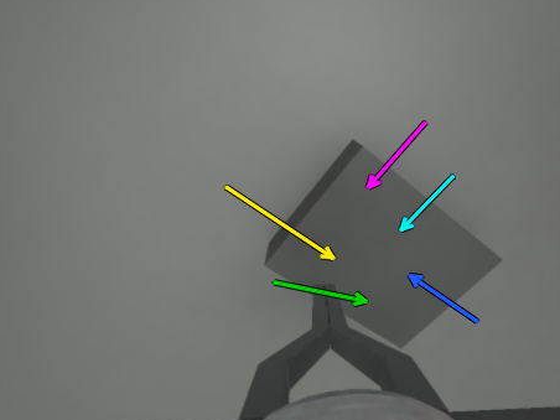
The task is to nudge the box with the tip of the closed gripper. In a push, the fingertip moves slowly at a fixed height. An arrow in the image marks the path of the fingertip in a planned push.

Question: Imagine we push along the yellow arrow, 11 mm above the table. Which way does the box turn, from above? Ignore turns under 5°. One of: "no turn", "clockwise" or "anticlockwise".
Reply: anticlockwise
